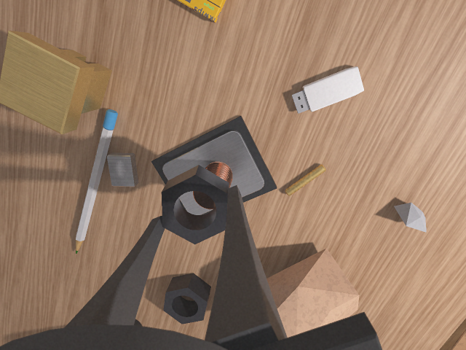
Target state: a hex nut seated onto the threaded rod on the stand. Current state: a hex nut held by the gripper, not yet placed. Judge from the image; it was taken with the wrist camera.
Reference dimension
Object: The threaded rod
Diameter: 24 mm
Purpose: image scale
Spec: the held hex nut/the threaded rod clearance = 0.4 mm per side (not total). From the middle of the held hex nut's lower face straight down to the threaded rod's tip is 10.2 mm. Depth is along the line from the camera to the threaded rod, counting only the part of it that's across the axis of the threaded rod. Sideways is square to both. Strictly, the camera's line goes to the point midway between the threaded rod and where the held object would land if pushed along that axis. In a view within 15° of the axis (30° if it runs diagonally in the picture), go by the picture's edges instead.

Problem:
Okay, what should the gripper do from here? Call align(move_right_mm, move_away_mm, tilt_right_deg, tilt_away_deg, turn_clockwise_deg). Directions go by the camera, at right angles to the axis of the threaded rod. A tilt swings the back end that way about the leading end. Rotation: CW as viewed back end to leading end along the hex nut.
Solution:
align(5.5, -0.3, -6, 6, 0)
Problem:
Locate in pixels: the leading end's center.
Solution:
(198,197)
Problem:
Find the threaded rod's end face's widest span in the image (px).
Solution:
32 px
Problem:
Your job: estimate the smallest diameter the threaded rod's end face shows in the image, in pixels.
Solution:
29 px
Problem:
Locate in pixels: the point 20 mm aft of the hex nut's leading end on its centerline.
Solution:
(195,210)
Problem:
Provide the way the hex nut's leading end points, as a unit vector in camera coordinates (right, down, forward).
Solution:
[-0.01, -0.31, 0.95]
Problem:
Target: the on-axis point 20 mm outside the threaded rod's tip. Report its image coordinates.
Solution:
(203,207)
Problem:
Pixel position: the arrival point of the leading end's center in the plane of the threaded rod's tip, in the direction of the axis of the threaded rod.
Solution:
(201,191)
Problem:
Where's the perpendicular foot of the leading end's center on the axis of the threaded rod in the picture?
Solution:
(206,201)
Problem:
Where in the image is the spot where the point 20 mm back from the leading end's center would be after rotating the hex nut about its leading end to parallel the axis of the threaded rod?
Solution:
(190,212)
